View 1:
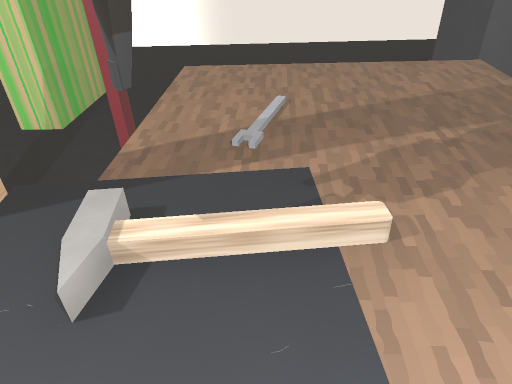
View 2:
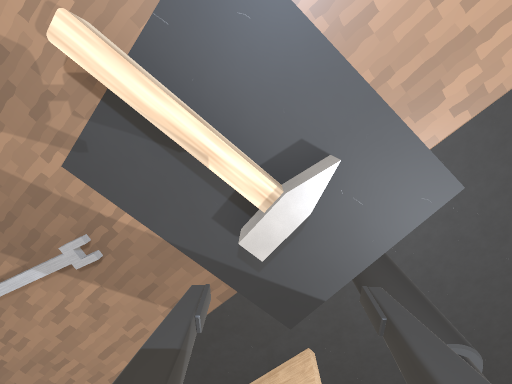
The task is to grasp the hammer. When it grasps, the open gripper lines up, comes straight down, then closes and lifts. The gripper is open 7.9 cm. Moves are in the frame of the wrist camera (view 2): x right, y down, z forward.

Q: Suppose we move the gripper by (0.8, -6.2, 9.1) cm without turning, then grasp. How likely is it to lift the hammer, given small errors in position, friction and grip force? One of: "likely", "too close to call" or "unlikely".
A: unlikely

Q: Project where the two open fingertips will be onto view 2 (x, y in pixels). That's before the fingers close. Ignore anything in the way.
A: (238, 182) and (323, 182)

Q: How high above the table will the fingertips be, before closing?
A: 1.9 cm

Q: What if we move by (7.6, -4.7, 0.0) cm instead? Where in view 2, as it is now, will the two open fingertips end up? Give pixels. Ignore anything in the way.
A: (352, 203) and (504, 203)

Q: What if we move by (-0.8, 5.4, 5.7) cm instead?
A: (215, 328) and (316, 329)

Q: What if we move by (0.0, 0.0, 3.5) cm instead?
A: (221, 268) and (336, 269)

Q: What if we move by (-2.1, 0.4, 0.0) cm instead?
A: (172, 299) and (321, 301)

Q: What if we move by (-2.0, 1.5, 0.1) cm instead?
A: (174, 318) and (322, 320)

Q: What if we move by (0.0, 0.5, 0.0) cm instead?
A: (210, 300) and (360, 302)

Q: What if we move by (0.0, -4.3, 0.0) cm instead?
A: (210, 211) and (360, 211)

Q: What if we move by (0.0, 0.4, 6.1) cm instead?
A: (225, 263) and (324, 264)
